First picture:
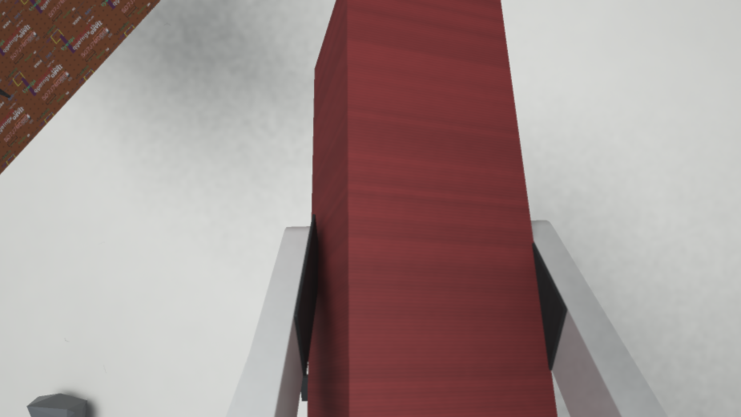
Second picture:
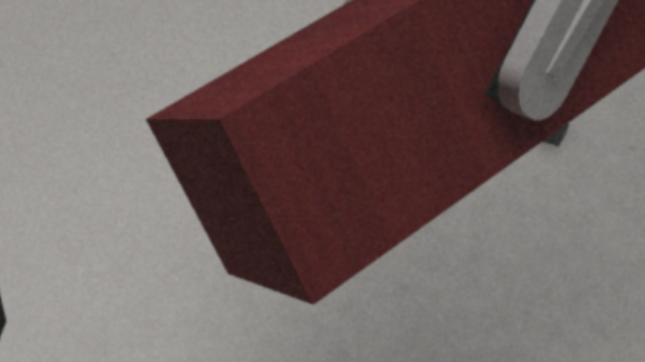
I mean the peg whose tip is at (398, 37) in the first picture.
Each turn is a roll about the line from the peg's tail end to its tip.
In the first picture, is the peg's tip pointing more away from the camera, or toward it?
away

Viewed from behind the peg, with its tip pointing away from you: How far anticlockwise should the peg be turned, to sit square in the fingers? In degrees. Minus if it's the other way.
18

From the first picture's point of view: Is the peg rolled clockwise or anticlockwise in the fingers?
clockwise
